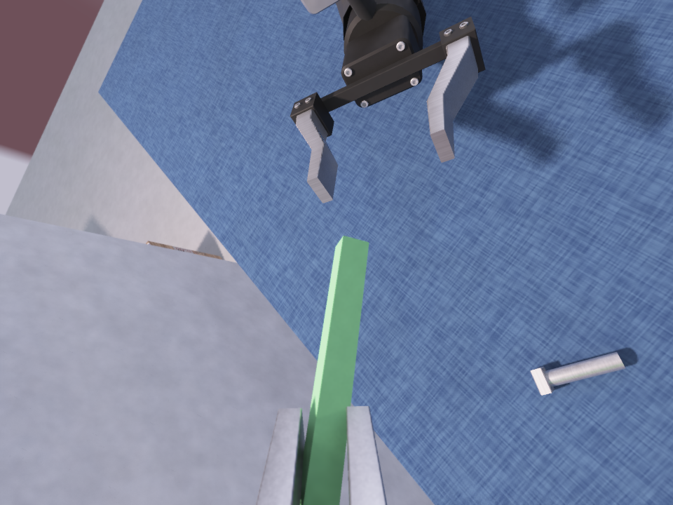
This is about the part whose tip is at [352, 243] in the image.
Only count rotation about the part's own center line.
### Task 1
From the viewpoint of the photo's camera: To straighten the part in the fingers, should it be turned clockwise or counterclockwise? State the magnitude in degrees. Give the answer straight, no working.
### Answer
Counterclockwise, 17 degrees

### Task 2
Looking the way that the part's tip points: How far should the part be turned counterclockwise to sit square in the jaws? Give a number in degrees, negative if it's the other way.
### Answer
+17

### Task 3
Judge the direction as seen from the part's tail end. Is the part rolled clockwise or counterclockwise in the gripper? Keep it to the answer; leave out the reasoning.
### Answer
Clockwise

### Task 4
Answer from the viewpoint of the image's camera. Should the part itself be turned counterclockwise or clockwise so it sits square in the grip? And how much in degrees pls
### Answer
Counterclockwise, 17 degrees
